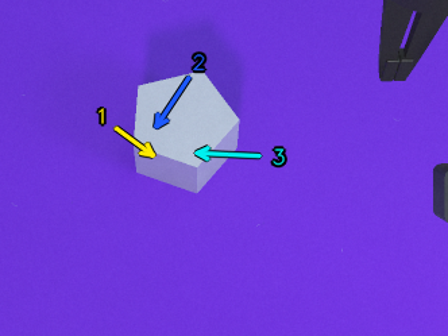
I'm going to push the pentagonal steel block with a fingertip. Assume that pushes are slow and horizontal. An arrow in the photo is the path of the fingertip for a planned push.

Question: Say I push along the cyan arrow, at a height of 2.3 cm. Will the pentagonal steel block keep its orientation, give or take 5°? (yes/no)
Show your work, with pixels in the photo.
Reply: The push goes from (259, 155) to (197, 153).
In the photo, it goes mostly left.
The center of mass is at (182, 131).
The push's line passes below the center of mass.
Pushing left, below the center of mass, turns it clockwise.
Answer: no
